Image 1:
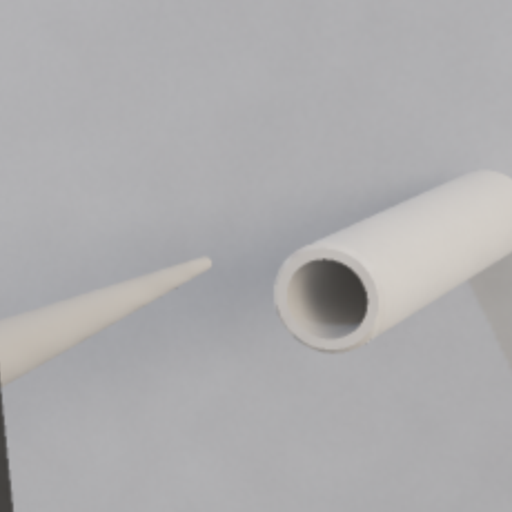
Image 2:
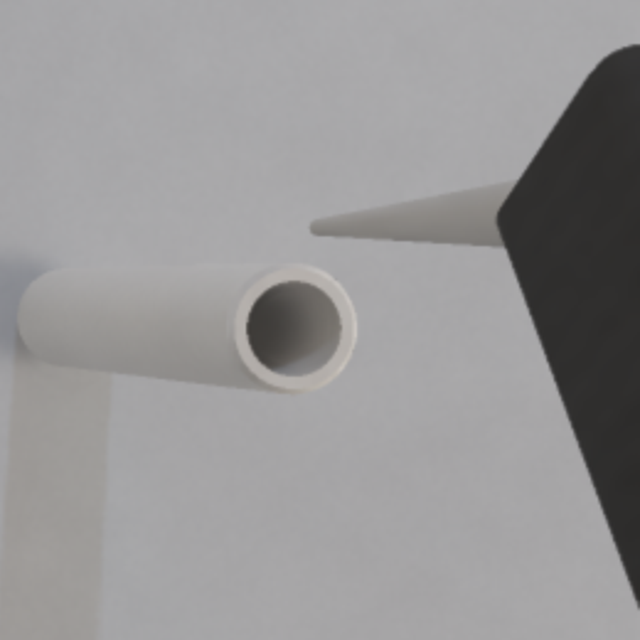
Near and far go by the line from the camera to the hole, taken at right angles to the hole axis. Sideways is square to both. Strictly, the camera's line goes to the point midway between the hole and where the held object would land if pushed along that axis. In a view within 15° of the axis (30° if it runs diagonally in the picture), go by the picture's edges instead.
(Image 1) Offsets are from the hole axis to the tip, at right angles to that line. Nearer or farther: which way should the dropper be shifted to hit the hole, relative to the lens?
Nearer
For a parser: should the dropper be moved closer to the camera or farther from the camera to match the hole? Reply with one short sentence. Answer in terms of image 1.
It should be moved closer to the camera.
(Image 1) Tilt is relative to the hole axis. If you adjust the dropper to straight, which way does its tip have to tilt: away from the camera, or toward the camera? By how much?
Away from the camera, 2.8 degrees
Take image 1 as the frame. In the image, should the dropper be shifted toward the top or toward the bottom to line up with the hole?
Toward the bottom
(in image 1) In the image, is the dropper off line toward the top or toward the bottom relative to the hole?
Toward the top
